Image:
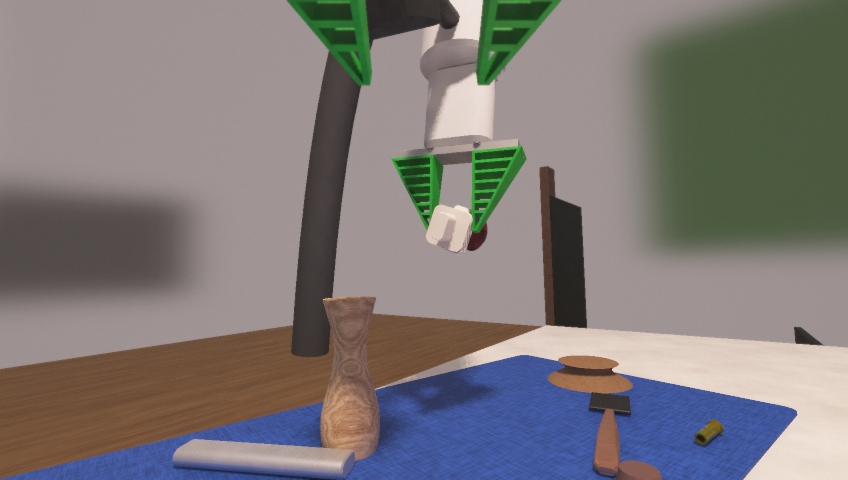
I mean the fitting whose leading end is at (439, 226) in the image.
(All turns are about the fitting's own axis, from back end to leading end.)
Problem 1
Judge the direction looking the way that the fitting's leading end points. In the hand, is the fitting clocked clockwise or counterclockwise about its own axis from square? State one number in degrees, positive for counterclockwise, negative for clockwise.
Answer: 18.8

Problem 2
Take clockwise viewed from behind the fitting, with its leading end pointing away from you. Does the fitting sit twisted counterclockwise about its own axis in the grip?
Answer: yes

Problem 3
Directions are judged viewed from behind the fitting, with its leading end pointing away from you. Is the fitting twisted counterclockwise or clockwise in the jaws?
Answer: counterclockwise
